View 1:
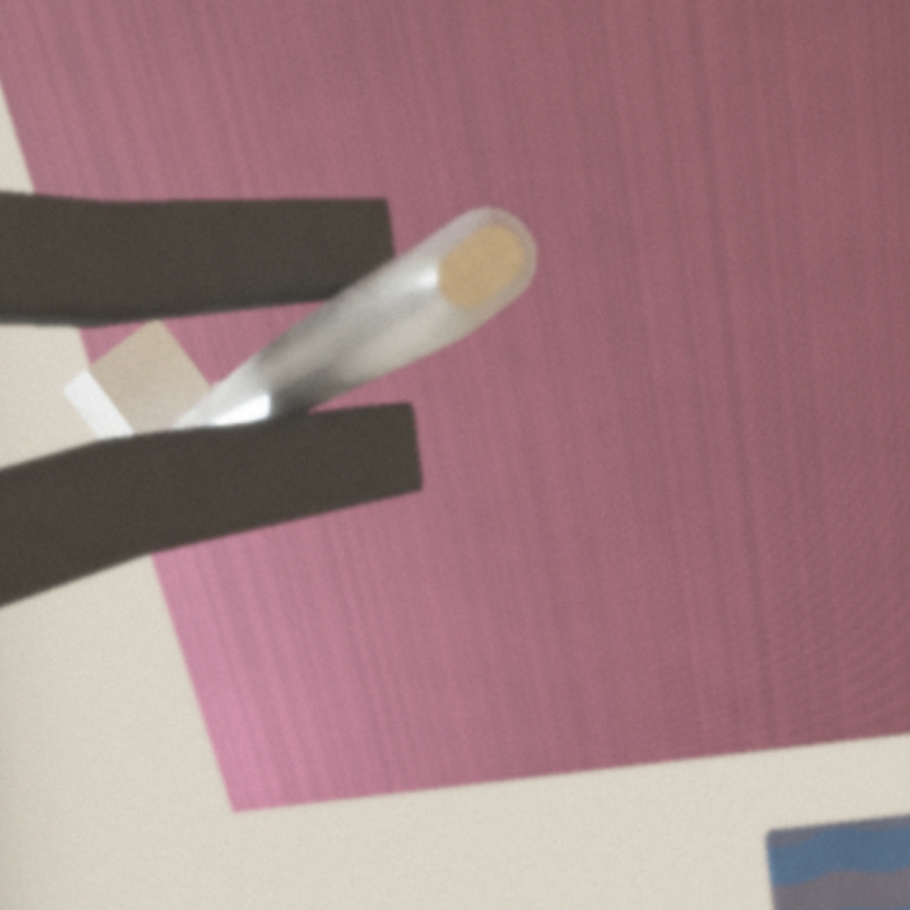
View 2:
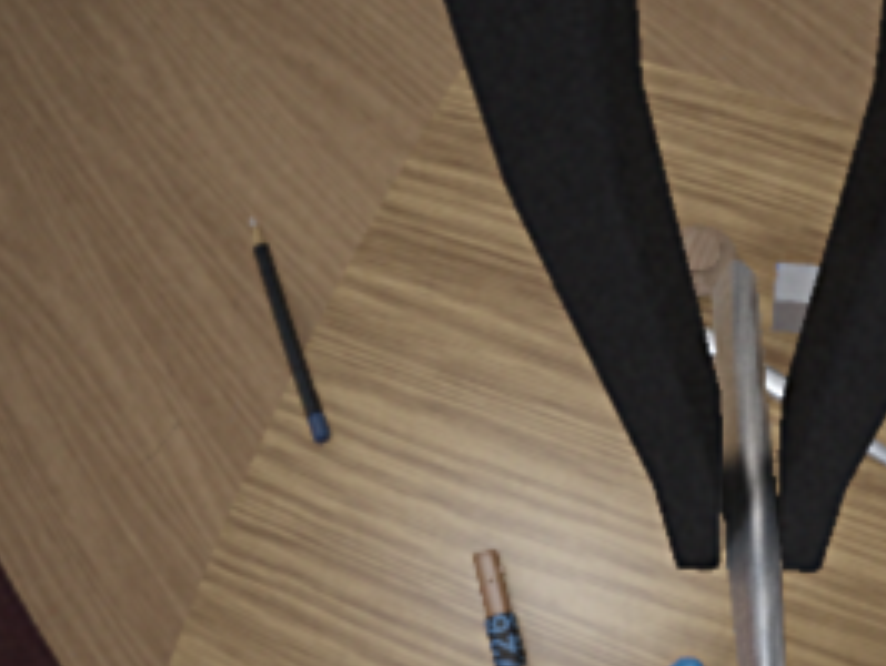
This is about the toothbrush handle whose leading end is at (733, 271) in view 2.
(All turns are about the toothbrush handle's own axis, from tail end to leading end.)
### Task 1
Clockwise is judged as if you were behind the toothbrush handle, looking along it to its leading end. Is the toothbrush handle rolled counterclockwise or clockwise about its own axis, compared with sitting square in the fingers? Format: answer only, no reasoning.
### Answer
Clockwise

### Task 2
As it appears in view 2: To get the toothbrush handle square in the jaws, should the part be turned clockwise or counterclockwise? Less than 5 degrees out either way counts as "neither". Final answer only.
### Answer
Counterclockwise

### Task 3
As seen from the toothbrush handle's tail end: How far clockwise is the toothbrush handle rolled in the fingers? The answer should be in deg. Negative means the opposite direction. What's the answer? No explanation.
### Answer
30

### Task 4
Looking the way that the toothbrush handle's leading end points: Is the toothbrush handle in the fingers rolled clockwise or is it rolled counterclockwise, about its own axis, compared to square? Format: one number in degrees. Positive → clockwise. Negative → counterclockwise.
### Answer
30
